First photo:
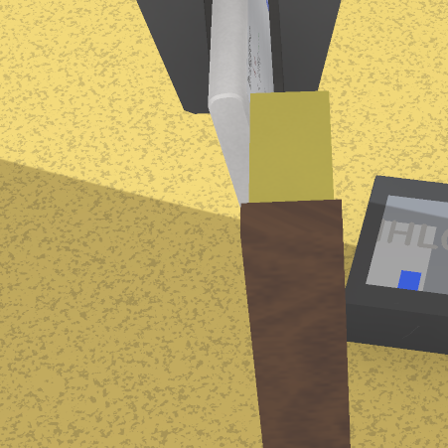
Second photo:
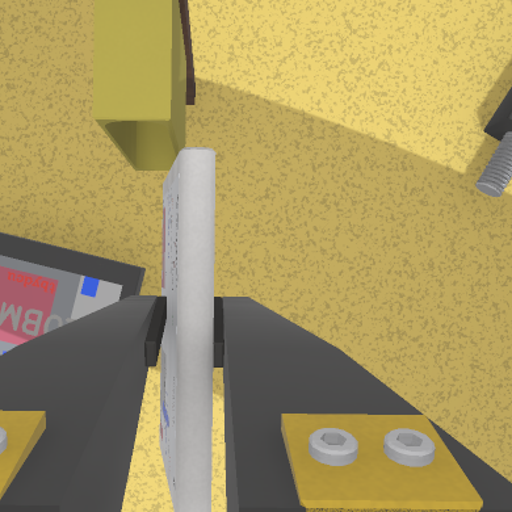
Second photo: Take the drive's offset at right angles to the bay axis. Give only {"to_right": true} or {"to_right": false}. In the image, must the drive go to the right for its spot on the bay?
{"to_right": false}
